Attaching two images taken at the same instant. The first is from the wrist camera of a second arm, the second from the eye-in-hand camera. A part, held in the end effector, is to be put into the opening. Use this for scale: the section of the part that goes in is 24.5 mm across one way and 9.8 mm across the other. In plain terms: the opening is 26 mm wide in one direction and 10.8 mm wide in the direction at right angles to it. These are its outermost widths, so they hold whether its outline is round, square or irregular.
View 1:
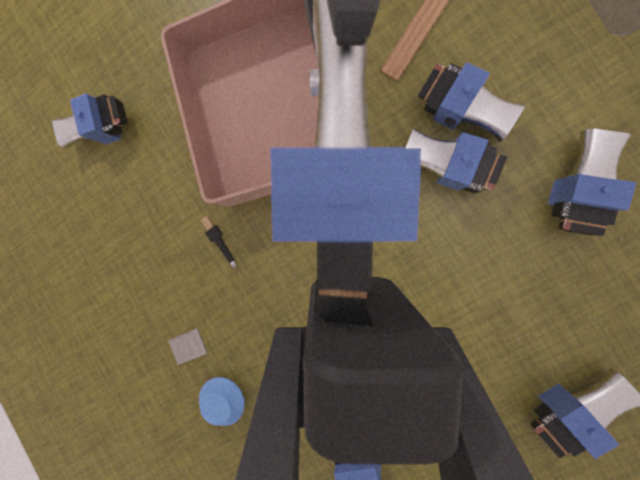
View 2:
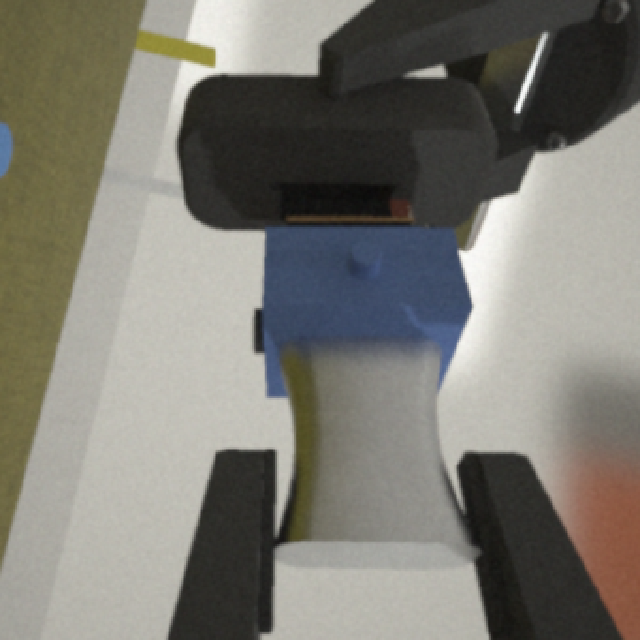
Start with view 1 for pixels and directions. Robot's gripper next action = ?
Shift the part 2 mm right and 3 mm to the far side. Then slide it straight in.
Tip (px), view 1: [338, 302]
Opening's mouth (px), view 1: [344, 305]
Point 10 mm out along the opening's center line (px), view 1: [344, 268]
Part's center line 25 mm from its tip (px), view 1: [338, 201]
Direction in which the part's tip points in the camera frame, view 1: [0.00, 0.99, 0.14]
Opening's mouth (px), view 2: [330, 204]
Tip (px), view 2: [346, 217]
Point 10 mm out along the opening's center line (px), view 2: [332, 237]
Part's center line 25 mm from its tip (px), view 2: [354, 311]
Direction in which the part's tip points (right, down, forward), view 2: [0.02, -0.77, 0.64]
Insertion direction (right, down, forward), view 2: [0.02, -0.77, 0.64]
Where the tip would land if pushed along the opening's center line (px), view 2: [346, 211]
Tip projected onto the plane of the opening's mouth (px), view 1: [338, 310]
